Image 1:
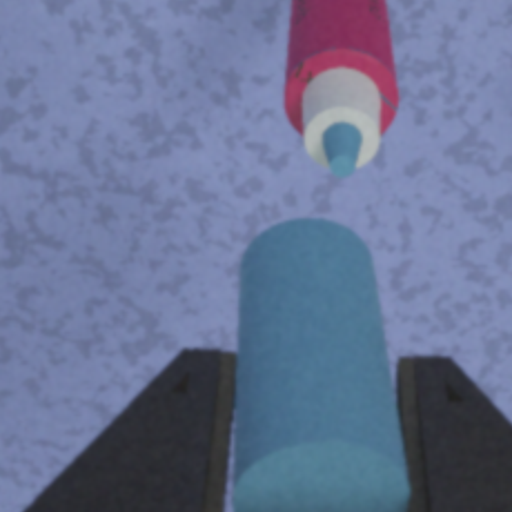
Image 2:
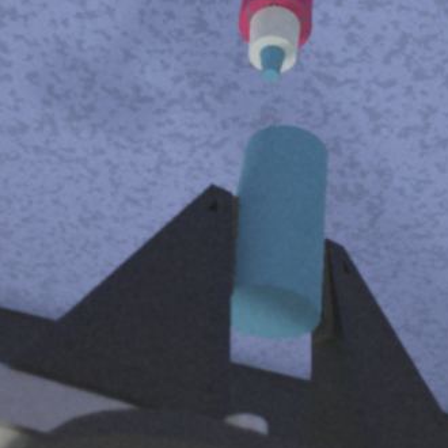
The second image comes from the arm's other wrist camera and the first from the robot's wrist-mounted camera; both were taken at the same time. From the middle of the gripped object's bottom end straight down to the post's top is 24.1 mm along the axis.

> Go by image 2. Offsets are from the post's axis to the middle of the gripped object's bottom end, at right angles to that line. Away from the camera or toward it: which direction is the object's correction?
Toward the camera.
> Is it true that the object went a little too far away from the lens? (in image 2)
Yes
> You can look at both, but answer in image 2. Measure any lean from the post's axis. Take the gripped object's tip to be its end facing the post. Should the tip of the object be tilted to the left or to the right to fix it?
The tip should be tilted to the left.
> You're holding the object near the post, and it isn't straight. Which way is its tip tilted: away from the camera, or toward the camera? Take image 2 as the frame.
away
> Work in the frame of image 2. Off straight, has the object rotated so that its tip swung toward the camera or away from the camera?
Away from the camera
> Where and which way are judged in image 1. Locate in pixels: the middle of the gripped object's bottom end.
(306, 270)
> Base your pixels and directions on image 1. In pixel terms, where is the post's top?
(342, 166)
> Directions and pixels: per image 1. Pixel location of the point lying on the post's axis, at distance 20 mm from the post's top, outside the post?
(344, 244)
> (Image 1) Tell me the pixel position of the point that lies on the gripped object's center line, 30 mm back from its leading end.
(317, 444)
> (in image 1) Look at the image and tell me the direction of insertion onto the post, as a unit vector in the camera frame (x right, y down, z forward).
[0.02, -0.53, 0.85]
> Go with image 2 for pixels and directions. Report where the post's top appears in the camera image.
(270, 75)
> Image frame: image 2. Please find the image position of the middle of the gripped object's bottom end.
(286, 153)
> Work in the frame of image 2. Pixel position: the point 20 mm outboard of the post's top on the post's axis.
(265, 133)
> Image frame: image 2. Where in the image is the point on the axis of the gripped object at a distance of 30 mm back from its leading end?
(271, 274)
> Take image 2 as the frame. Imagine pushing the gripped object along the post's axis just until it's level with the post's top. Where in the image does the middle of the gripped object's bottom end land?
(290, 81)
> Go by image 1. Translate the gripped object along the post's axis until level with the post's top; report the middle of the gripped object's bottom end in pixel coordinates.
(309, 173)
